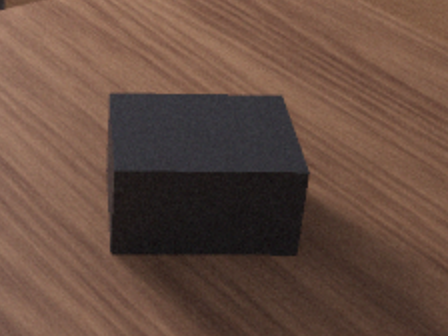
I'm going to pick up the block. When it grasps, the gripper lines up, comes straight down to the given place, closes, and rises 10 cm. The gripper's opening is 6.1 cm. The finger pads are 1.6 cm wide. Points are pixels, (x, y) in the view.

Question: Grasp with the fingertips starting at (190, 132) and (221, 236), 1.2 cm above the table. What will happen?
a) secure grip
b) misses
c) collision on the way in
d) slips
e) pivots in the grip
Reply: a
